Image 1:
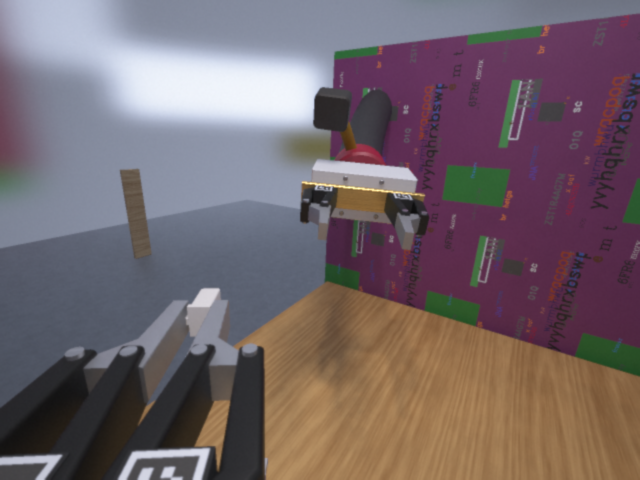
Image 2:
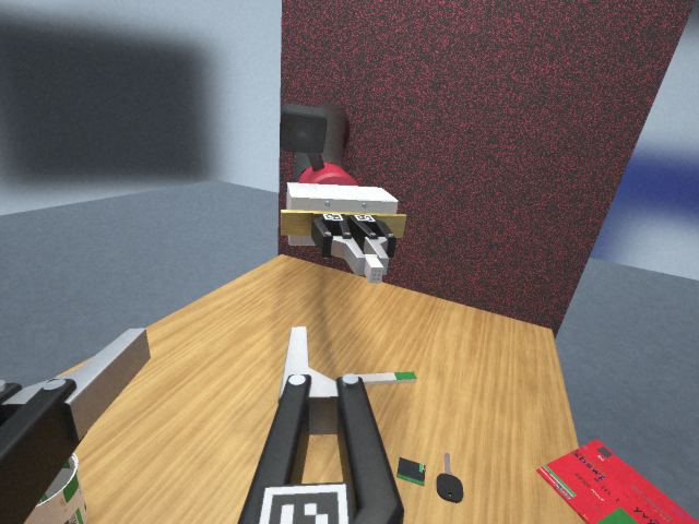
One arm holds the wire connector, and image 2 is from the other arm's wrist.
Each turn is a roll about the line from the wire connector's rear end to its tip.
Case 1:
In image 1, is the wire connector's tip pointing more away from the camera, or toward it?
Away
